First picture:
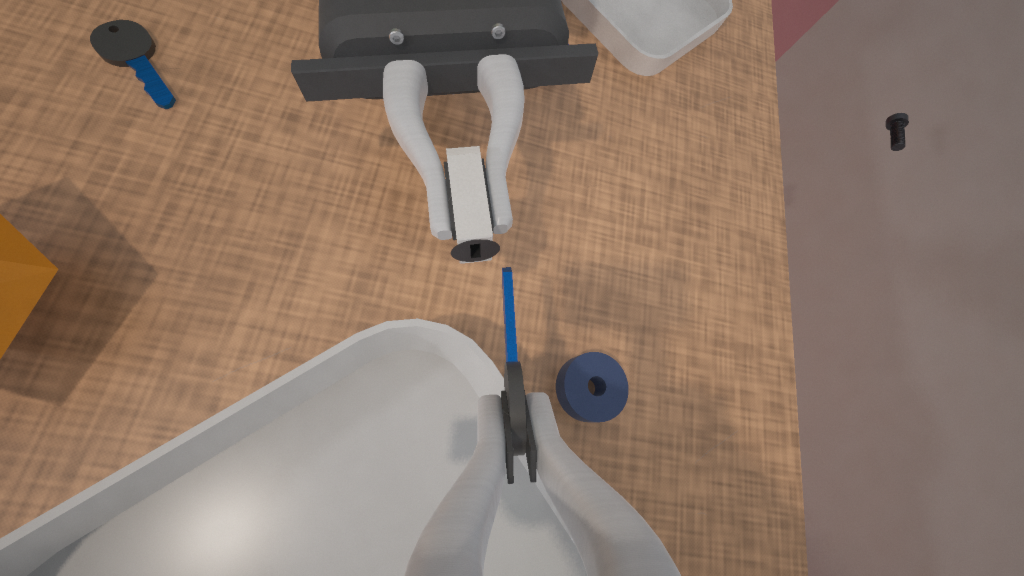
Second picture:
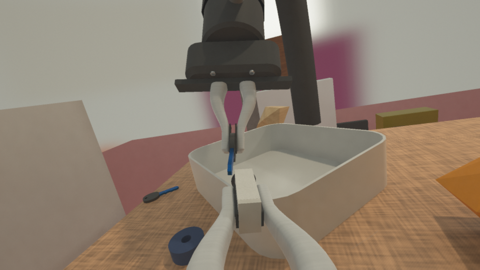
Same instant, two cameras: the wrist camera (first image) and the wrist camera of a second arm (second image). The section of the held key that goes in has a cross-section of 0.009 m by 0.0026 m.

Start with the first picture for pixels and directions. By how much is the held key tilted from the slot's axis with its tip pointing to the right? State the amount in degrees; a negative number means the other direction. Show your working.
Tip at [506, 269]
50 mm back along its center line: [516, 452]
If it were straight, that would be at [535, 450]
The difference has a component of 18.7 px to the left
At about 4.02 px/mm, that's 18.7 / 4.02 = 4.7 mm
Its rear end leans asin(4.7 / 50) = 5° that way, so its tip points to the right
=> 5
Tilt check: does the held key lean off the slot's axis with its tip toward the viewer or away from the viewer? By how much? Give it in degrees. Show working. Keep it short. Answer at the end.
If it were straight, the held key would be seen about 67° from end-on
It's seen about 64° from end-on
Its rear end leans 67 - 64 = 3° toward the viewer, so its tip points away from the viewer
=> Away, 3°
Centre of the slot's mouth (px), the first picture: [475, 251]
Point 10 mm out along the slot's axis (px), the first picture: [479, 281]
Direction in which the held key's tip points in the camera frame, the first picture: [-0.06, -0.92, 0.39]
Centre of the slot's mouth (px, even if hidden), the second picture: [243, 181]
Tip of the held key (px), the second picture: [229, 173]
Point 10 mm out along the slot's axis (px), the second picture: [242, 172]
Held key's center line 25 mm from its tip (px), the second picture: [231, 155]
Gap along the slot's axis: 7.7 mm
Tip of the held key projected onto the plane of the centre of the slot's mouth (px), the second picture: [229, 179]
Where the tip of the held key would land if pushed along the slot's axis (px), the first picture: [502, 245]
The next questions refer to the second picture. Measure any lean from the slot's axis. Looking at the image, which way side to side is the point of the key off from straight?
Left
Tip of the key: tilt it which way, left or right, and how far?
6° to the right
